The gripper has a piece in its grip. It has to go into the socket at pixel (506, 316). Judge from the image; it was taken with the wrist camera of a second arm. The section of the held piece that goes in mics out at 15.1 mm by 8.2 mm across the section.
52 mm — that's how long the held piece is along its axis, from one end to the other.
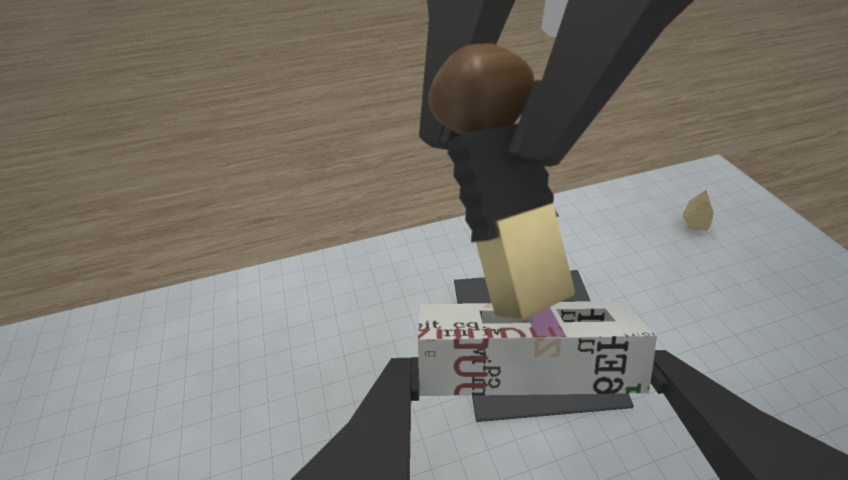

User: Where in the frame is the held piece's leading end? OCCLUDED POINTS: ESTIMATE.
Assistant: (535, 305)

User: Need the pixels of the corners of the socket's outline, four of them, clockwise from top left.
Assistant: (479, 310), (528, 309), (534, 322), (482, 323)

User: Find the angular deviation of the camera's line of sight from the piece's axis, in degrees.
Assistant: 74 degrees

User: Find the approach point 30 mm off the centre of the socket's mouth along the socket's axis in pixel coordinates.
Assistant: (508, 224)

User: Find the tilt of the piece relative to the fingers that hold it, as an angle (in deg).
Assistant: 36 degrees

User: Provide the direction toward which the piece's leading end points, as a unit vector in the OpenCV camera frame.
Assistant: [0.26, 0.96, 0.08]

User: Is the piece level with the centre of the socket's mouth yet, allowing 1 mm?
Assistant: no

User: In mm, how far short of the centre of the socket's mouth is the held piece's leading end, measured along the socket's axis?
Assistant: 24.4 mm

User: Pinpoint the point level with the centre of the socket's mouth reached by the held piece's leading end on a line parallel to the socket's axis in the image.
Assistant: (530, 406)

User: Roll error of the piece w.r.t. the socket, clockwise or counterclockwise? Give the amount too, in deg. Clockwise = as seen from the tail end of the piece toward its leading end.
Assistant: counterclockwise, 34 degrees

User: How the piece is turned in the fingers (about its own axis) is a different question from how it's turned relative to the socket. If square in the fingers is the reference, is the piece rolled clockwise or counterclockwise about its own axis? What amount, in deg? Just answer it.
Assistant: clockwise, 11 degrees

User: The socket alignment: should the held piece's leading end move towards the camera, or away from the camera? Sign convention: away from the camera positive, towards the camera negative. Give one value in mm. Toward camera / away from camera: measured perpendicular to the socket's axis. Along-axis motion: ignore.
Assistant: +42.4

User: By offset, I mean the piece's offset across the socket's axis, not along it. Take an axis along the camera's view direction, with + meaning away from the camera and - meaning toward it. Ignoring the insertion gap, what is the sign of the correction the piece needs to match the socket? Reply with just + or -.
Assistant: +

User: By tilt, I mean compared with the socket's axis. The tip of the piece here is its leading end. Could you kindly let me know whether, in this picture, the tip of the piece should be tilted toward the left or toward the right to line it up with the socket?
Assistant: The tip should be tilted toward the left.

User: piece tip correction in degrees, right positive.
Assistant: -16

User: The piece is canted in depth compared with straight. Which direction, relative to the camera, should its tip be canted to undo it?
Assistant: Away from the camera

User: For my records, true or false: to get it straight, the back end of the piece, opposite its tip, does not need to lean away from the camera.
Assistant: True
